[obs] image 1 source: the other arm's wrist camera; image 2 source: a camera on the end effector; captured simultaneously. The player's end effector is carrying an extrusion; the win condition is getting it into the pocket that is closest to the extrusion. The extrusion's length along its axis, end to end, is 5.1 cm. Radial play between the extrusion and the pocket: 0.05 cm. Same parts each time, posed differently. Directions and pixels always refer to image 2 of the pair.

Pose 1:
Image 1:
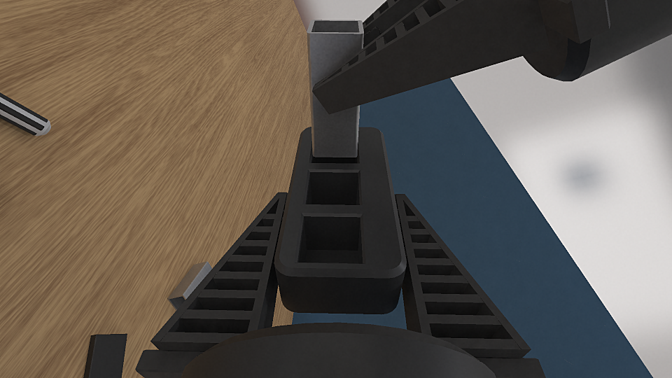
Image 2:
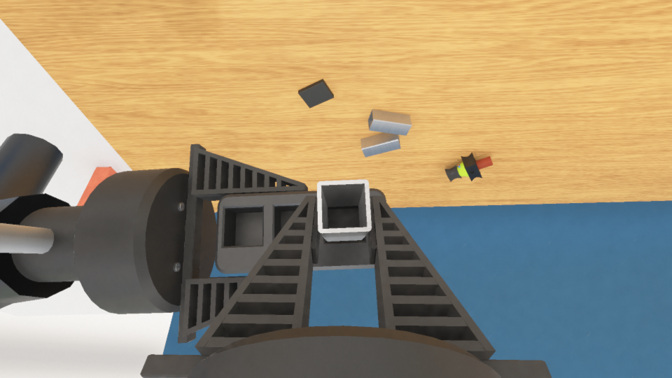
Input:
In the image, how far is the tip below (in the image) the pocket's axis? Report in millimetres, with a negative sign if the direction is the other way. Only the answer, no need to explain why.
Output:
0
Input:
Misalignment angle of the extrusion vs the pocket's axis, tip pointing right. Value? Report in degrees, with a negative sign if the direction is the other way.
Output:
0
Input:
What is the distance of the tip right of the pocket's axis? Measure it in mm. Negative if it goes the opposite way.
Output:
0
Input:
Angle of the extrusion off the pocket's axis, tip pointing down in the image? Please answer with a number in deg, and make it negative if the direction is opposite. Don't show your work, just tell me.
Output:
0

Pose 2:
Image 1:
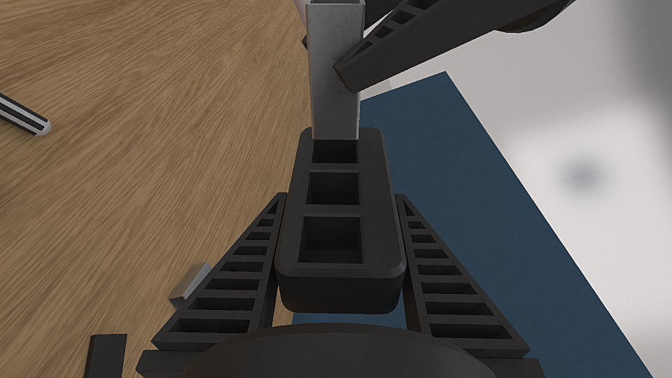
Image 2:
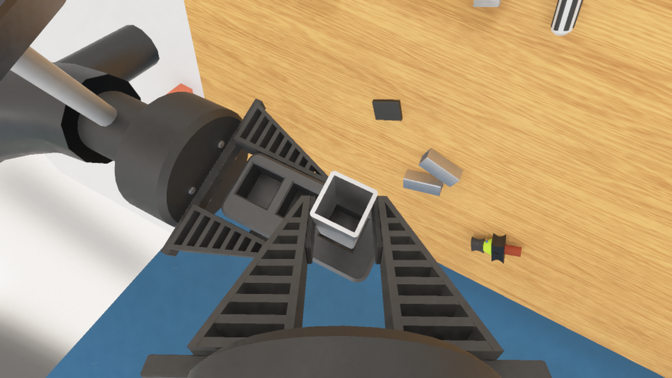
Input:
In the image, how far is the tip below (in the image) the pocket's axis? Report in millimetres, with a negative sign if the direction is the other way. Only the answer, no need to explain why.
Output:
0
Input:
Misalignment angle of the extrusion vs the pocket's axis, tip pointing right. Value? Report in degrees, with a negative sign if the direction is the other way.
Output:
0
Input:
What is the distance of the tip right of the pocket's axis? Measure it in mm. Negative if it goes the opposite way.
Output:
0
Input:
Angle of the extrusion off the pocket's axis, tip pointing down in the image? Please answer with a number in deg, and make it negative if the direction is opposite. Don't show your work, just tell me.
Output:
0

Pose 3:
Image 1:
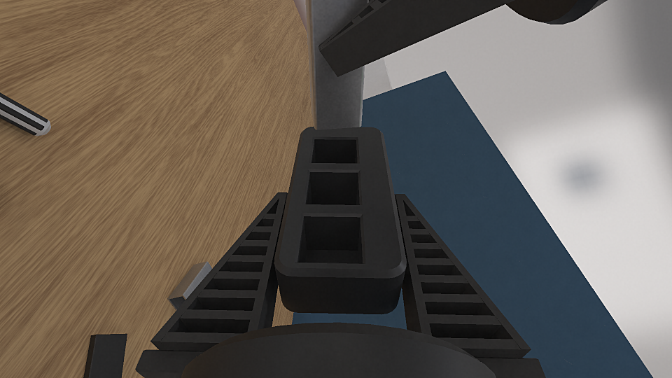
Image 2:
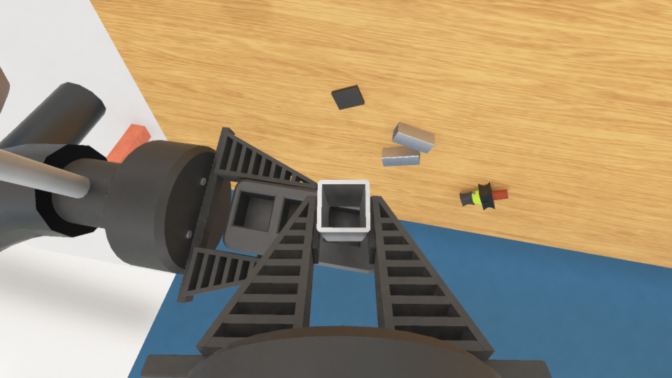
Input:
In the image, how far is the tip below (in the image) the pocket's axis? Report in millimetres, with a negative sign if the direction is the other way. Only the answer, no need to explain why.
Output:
0
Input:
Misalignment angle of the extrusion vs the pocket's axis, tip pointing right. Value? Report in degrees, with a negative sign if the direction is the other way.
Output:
0
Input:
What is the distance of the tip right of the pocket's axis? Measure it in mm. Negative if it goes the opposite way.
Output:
0
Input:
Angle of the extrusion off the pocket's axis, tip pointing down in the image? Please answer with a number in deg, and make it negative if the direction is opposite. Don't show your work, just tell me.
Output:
0

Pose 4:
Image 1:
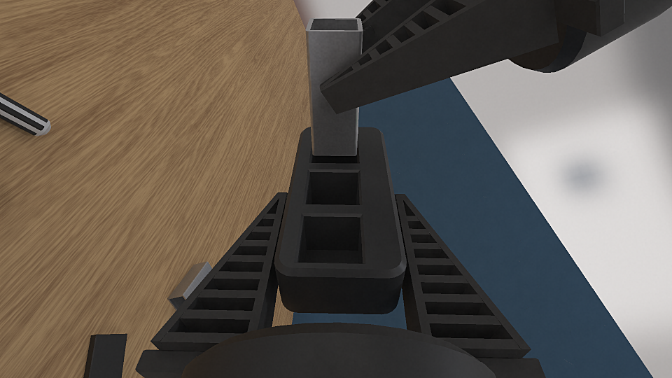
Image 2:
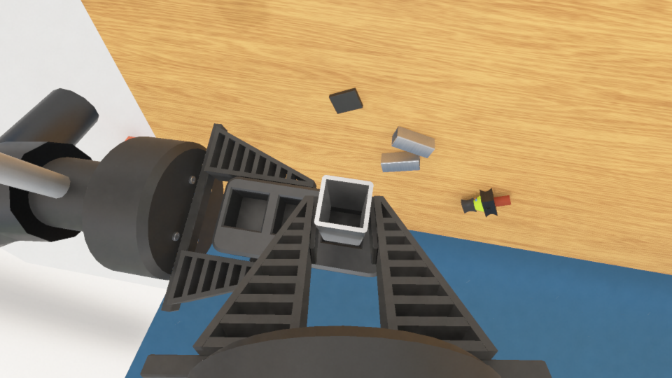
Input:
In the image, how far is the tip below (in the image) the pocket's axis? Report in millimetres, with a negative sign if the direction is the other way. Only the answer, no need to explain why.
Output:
0
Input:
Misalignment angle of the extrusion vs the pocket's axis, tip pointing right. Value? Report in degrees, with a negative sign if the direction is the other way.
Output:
0
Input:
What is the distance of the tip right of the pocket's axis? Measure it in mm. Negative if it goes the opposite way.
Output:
0
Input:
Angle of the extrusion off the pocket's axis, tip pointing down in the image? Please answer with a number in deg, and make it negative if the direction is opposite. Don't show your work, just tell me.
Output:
0
